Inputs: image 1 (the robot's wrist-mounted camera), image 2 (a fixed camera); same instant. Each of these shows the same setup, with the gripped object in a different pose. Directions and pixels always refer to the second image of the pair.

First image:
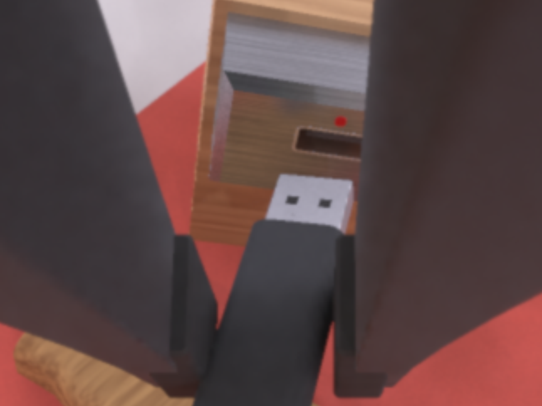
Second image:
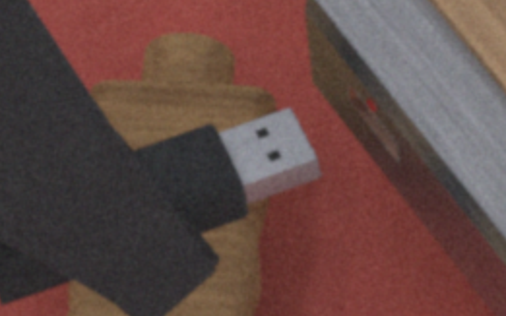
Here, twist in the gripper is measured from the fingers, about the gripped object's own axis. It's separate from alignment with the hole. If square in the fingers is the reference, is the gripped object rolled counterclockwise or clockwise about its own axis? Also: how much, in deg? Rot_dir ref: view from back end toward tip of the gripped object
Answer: Counterclockwise, 4°

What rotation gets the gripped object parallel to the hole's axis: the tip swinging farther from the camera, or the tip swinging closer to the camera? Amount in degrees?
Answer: Farther, 5°

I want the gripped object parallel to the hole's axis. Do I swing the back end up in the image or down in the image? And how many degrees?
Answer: Down, 11°
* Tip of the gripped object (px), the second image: (306, 142)
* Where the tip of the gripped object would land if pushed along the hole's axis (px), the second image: (362, 107)

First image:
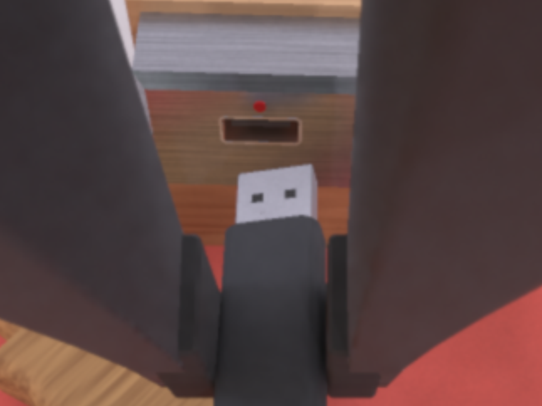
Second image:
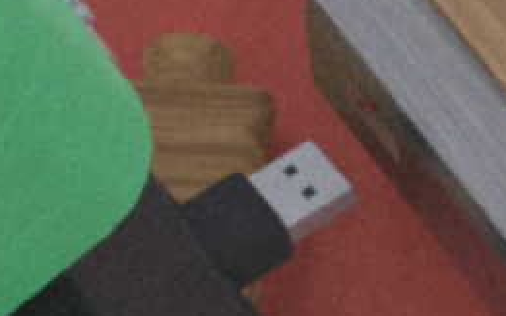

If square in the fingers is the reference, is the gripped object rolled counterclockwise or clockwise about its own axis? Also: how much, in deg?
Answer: Counterclockwise, 11°

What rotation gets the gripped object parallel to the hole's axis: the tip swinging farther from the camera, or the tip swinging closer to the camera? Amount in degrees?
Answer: 0°

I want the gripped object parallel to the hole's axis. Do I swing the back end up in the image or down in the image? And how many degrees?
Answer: 0°
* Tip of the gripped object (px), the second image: (334, 171)
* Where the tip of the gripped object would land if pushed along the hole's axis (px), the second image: (385, 140)

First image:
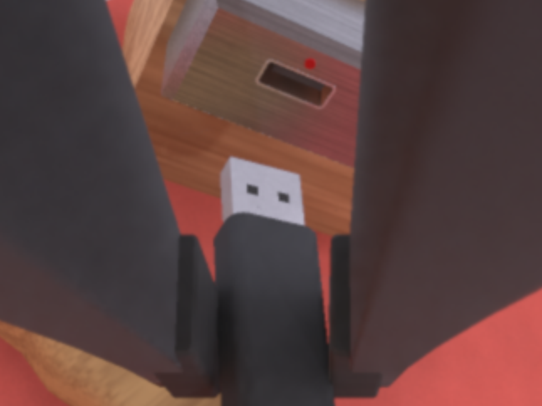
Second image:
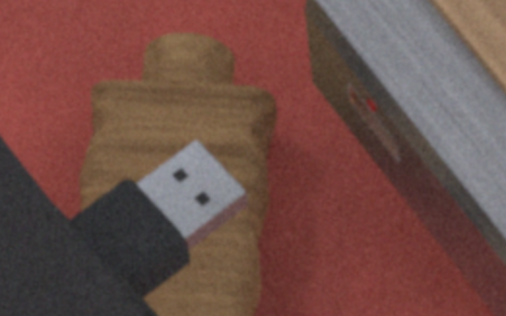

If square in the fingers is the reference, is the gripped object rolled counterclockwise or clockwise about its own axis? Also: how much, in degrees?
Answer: Clockwise, 27°

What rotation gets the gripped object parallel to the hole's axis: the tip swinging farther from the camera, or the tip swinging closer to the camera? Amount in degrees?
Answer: Closer, 3°

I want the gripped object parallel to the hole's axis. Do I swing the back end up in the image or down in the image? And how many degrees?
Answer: Up, 5°
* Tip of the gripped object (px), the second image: (222, 171)
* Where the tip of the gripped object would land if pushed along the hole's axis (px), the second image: (351, 94)

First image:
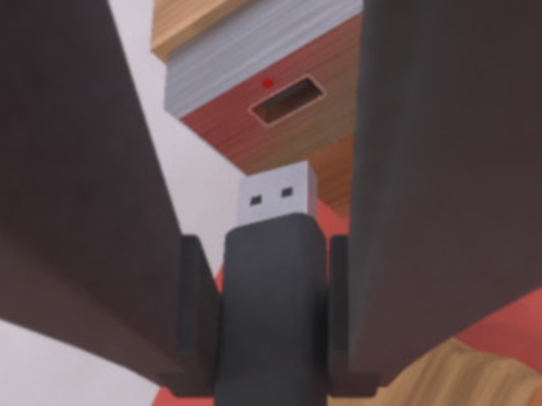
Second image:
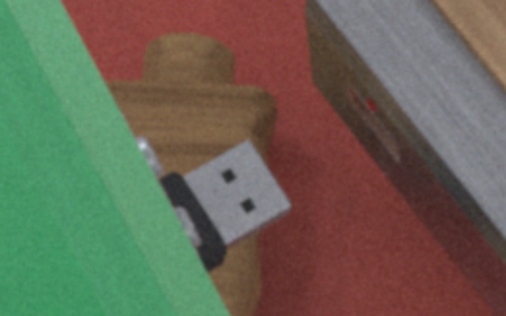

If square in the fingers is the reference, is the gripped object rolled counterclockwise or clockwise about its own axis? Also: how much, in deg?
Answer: Counterclockwise, 21°

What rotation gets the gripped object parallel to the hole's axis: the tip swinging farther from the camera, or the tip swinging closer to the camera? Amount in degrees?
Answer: Closer, 3°

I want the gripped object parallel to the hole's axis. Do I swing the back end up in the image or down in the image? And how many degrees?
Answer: Down, 1°
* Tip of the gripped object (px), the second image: (269, 176)
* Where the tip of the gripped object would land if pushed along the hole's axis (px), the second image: (372, 113)
